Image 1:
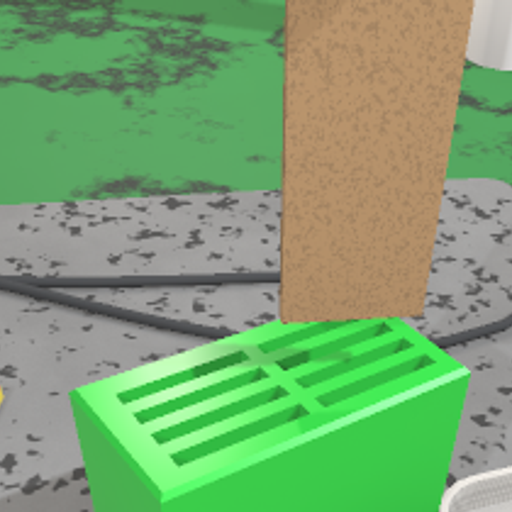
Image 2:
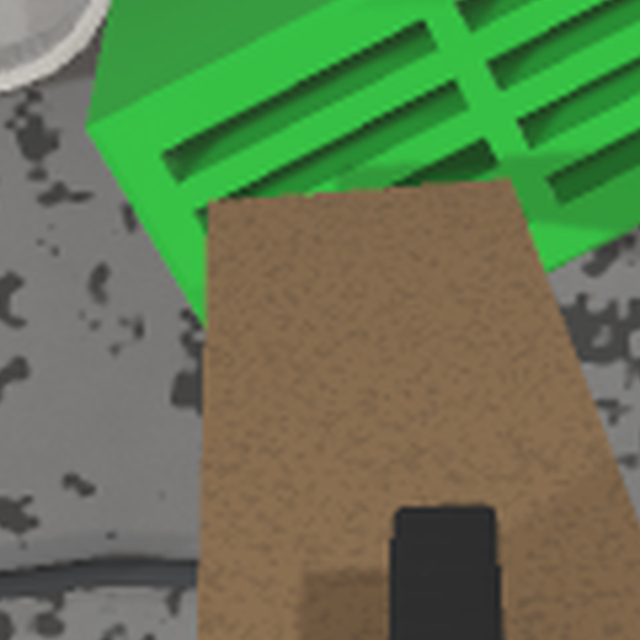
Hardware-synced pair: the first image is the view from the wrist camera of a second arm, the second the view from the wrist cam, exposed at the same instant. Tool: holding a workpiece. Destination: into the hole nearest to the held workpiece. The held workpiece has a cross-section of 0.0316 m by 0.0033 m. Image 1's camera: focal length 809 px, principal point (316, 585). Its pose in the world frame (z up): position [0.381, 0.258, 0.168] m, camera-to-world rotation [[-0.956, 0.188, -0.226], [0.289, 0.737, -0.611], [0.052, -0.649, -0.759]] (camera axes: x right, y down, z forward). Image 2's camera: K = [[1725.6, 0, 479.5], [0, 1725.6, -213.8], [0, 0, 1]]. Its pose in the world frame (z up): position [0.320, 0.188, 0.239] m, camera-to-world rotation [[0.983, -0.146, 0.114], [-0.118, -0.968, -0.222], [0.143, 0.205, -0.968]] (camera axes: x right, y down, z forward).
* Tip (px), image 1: (351, 316)
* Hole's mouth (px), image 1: (356, 362)
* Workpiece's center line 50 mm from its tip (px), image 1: (375, 56)
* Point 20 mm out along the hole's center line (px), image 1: (364, 282)
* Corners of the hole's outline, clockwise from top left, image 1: (293, 379), (403, 337), (414, 346), (304, 389)
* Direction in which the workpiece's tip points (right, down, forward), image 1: [-0.05, 0.65, 0.76]
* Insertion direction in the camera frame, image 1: [-0.05, 0.65, 0.76]
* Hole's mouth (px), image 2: (332, 159)
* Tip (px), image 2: (360, 203)
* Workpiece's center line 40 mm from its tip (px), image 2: (397, 417)
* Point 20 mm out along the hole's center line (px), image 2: (344, 242)
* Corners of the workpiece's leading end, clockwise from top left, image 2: (207, 200), (509, 177), (510, 206), (208, 229)
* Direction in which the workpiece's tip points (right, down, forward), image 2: [-0.14, -0.21, 0.97]
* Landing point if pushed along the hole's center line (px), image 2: (352, 155)
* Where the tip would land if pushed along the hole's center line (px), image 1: (346, 363)
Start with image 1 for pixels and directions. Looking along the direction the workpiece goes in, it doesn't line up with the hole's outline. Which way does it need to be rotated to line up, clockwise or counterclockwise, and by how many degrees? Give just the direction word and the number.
counterclockwise 25
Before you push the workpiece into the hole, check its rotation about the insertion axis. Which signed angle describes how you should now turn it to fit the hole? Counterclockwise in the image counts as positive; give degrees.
+25°
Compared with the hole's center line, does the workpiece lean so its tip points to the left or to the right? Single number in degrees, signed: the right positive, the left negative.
0
